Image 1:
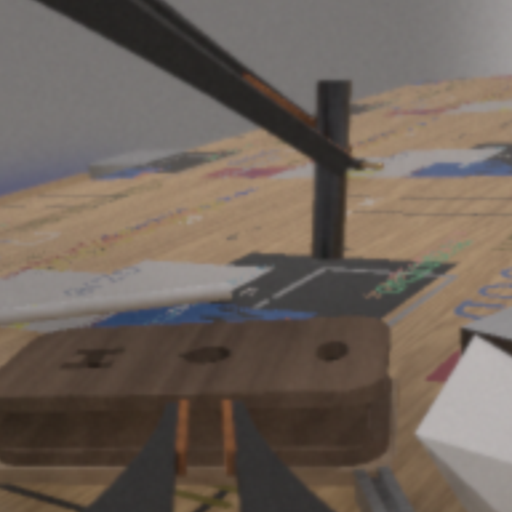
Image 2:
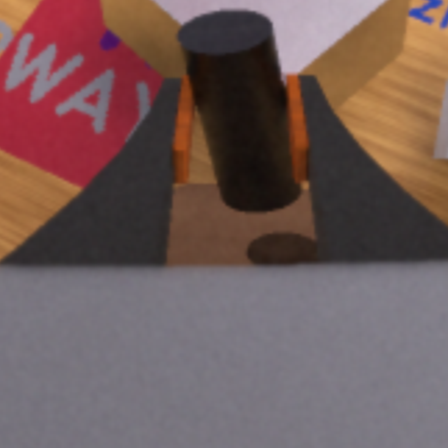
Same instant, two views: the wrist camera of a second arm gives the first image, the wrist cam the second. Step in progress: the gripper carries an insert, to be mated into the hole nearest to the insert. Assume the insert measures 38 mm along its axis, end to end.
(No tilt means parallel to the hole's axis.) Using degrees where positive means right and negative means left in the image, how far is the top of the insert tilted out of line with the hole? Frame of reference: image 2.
-8°

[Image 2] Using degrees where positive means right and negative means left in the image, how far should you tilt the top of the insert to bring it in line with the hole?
8°

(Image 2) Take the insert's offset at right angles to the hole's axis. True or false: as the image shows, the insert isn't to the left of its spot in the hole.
False

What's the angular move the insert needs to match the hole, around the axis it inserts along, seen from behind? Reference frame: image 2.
4 degrees clockwise

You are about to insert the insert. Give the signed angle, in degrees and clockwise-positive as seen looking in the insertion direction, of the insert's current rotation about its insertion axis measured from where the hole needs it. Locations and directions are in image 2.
-4°

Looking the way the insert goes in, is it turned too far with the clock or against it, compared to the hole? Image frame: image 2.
Against it

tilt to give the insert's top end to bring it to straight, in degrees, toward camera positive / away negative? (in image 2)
+5°

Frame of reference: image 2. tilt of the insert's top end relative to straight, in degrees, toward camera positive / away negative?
-5°
